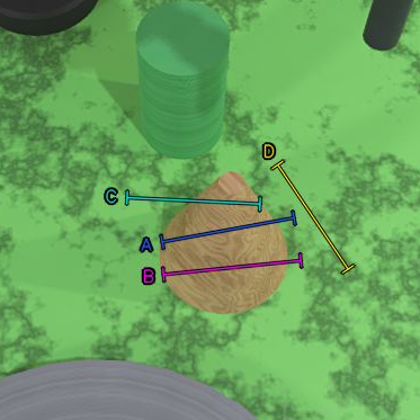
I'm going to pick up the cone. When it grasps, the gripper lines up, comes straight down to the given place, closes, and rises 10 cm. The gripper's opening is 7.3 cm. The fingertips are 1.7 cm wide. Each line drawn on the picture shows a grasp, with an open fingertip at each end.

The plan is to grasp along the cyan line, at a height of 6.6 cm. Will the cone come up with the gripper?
Yes
